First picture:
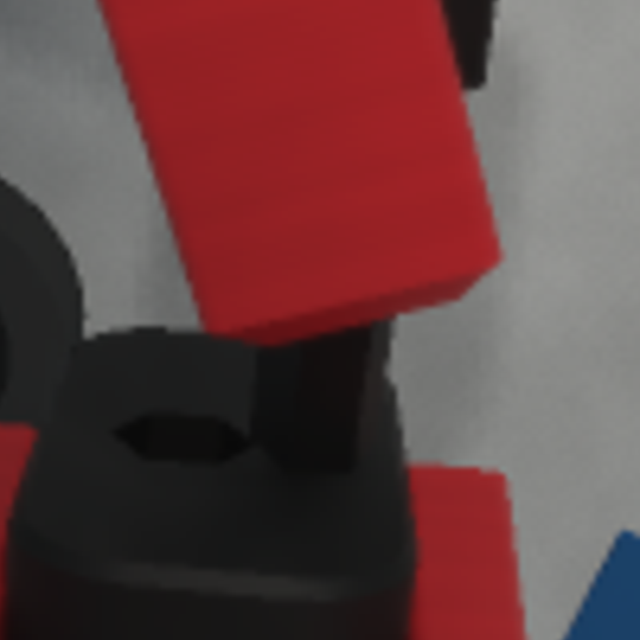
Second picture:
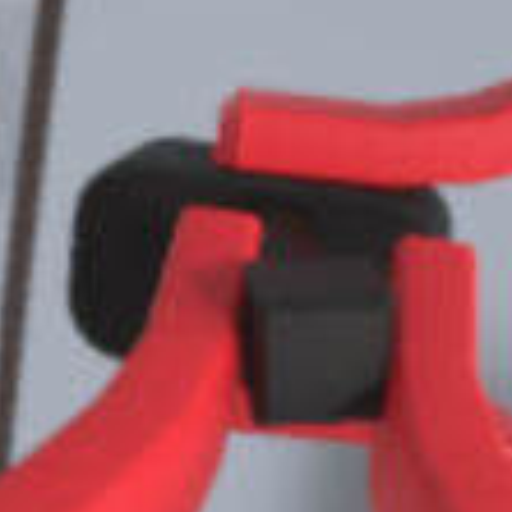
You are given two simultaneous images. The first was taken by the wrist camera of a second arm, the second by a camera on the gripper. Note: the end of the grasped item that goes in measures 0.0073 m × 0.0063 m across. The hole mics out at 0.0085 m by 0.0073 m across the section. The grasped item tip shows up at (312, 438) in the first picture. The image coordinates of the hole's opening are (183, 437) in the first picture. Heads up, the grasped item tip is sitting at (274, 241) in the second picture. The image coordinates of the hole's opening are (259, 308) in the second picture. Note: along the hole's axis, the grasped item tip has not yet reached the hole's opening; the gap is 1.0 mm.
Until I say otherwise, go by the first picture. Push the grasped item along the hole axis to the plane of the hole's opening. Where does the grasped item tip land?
(310, 455)

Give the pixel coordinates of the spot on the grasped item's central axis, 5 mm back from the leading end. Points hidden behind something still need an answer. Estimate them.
(322, 366)

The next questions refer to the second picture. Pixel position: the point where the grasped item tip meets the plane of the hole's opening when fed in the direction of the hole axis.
(276, 238)

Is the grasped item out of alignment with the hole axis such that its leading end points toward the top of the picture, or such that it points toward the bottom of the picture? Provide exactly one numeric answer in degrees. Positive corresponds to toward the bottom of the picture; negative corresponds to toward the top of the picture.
-1.5

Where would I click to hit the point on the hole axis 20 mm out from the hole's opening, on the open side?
(217, 371)

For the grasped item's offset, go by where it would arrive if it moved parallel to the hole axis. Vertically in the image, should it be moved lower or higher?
Lower

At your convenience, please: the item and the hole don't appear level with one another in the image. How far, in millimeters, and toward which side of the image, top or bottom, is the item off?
Toward the top, 7.1 mm

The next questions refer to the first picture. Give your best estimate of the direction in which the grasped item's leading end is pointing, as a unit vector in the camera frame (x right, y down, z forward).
[-0.05, 0.77, 0.64]

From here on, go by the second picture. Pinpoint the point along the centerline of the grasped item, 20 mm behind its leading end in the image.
(299, 302)

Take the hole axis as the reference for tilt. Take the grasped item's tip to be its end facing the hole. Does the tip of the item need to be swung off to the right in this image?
Yes.

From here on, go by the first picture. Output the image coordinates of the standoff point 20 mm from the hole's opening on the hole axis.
(211, 92)
